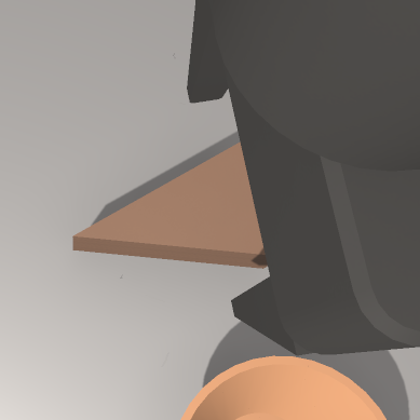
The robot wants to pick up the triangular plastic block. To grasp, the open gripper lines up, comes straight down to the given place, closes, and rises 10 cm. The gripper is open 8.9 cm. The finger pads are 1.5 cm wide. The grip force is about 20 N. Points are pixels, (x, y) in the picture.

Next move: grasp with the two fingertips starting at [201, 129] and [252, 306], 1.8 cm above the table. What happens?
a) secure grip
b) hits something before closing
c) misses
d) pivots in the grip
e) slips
a
